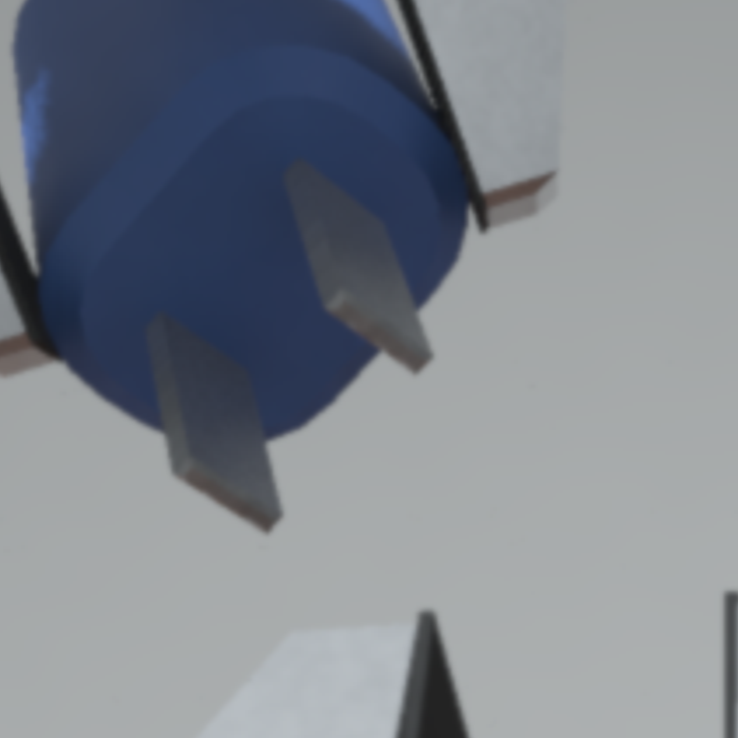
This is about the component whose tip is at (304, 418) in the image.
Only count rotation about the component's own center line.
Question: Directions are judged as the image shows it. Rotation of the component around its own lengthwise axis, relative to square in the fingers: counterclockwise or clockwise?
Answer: counterclockwise
